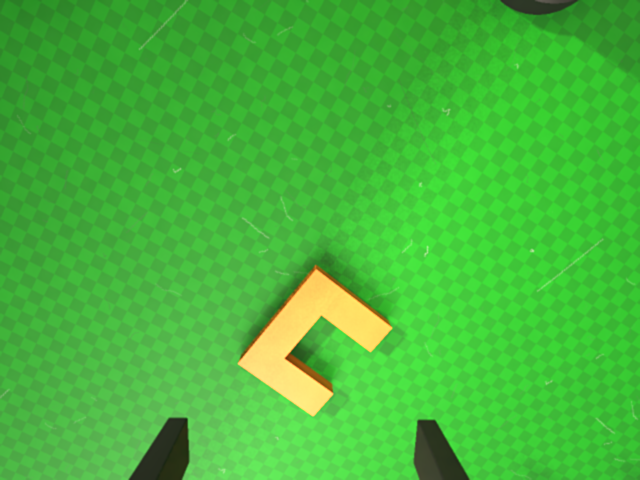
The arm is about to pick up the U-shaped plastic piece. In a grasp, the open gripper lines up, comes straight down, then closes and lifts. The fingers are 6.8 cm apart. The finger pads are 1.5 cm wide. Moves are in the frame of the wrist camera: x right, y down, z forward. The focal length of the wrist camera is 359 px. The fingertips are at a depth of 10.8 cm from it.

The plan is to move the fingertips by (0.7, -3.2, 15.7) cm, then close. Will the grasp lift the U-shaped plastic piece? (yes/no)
no

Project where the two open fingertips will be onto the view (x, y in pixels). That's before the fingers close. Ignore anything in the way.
(276, 277) and (368, 279)
